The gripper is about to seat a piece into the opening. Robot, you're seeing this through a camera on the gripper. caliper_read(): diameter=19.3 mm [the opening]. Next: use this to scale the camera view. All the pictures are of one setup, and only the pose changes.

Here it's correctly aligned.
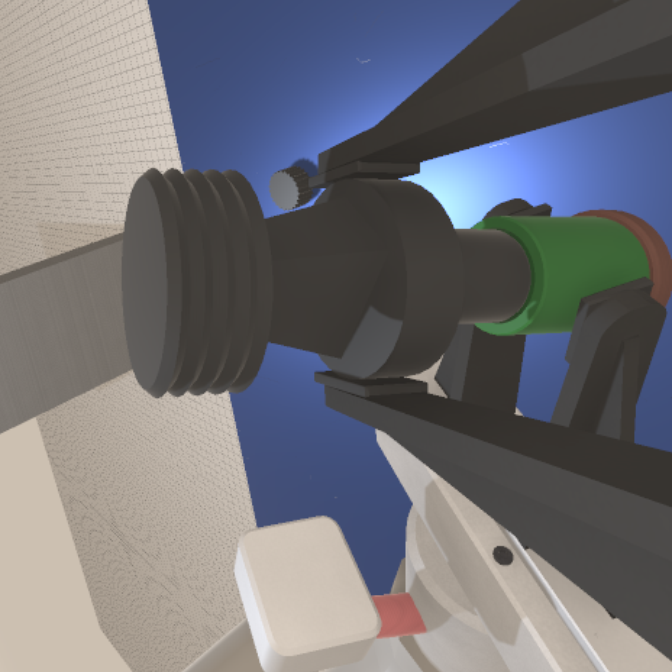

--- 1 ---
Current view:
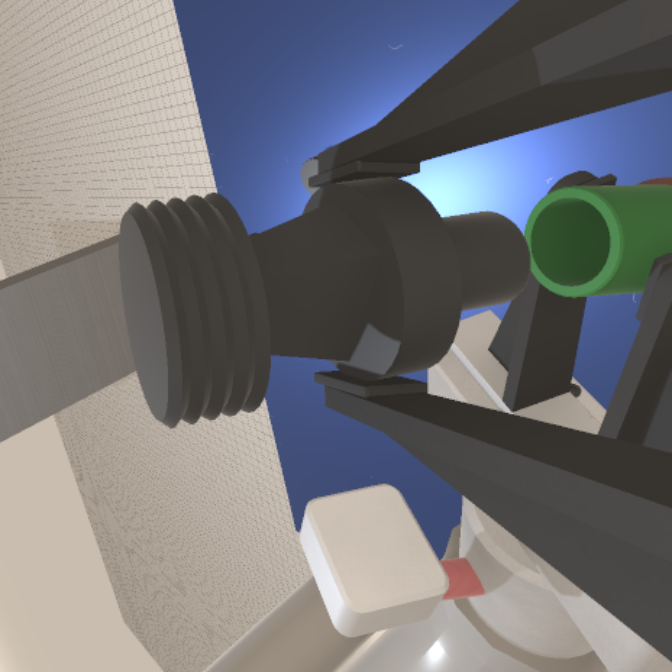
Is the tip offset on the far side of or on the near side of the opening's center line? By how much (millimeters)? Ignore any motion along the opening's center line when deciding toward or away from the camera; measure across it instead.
5.1 mm to the near side
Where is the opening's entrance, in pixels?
[567, 242]

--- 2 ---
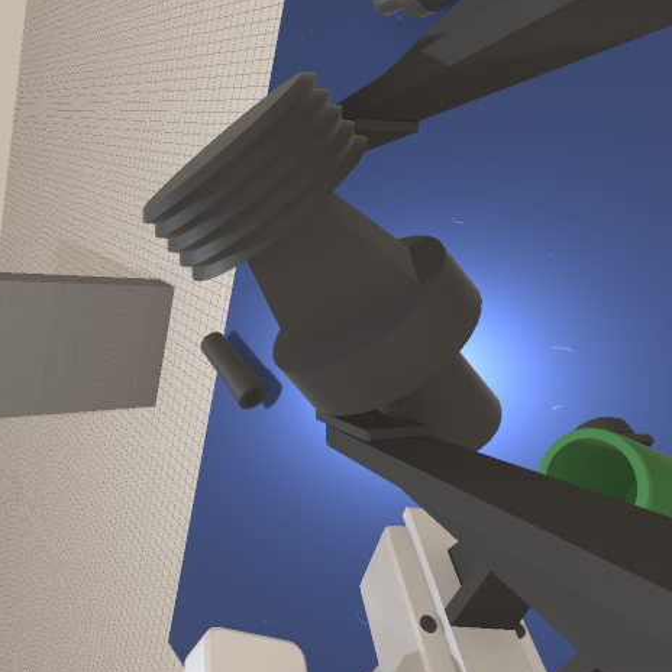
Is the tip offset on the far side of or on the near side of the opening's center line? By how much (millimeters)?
1.5 mm to the far side
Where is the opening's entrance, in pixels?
[587, 484]

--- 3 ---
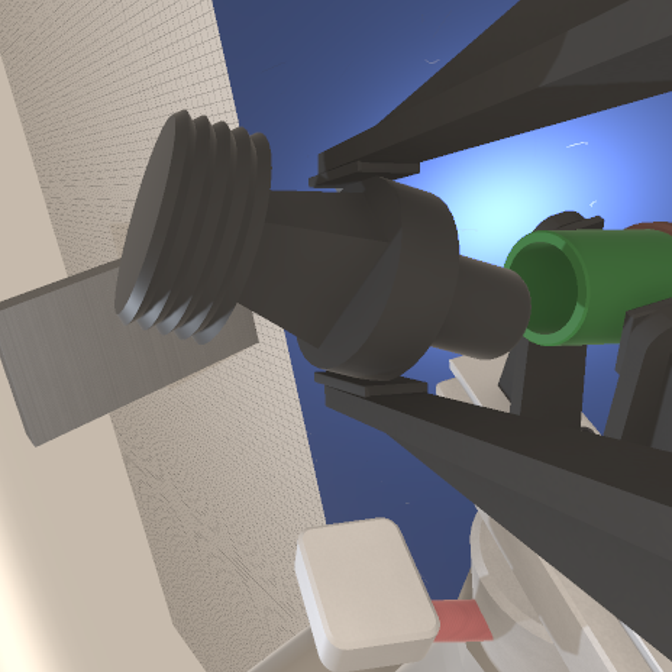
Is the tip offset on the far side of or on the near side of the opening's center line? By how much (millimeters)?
4.1 mm to the near side
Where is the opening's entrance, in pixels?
[539, 287]

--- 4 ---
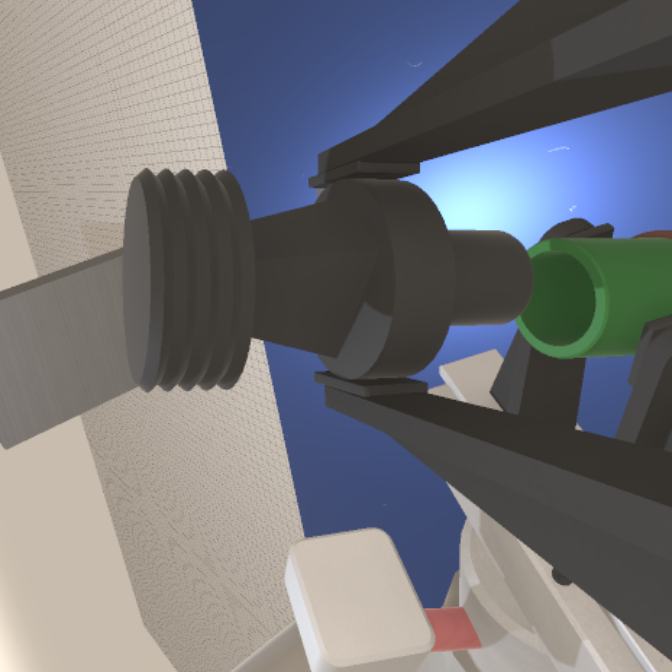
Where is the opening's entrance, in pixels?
[553, 298]

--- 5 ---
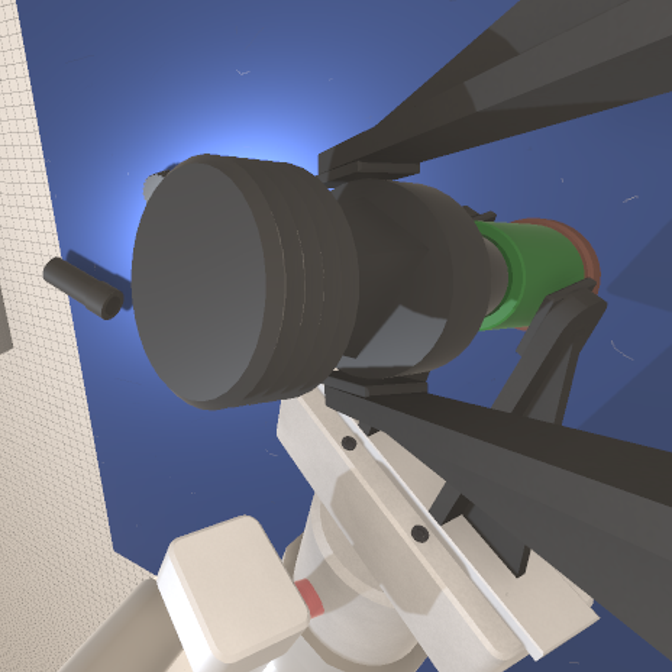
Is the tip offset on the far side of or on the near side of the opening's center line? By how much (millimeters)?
0.0 mm
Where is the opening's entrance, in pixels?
[467, 275]

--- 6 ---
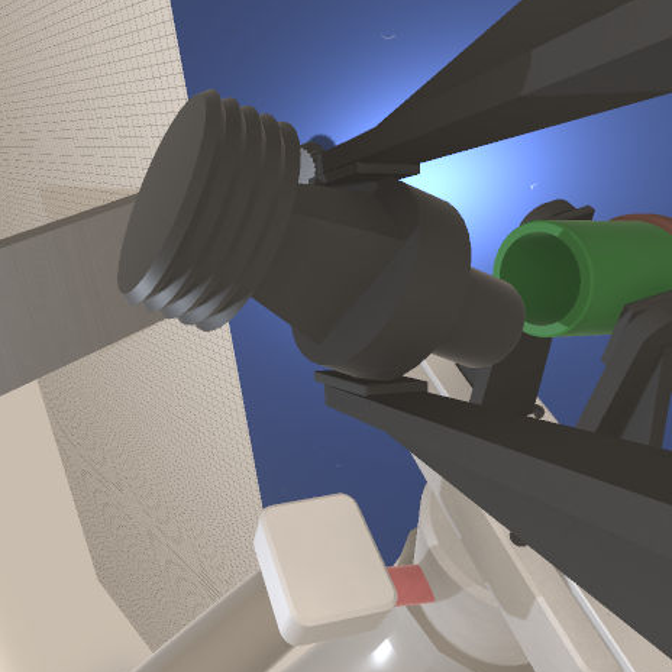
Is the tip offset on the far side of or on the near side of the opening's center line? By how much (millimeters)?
1.6 mm to the far side
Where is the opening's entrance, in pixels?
[537, 278]

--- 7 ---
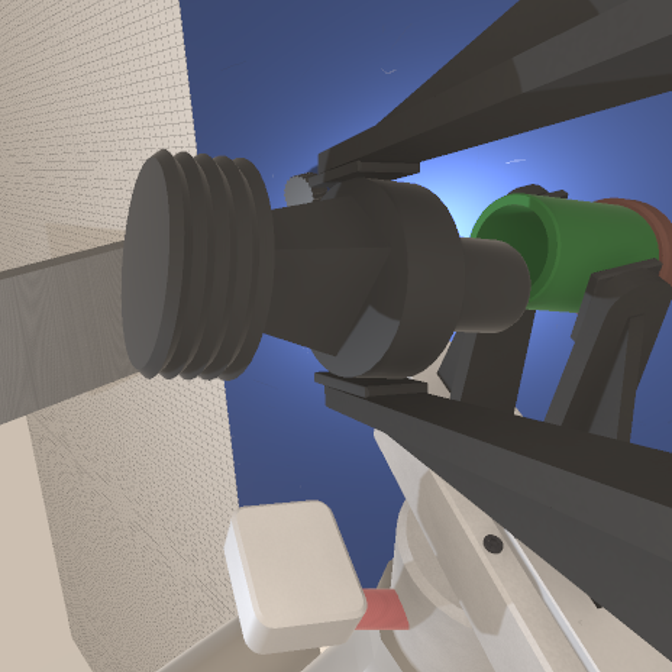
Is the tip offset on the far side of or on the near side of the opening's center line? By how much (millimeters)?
3.3 mm to the near side
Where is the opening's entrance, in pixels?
[508, 250]
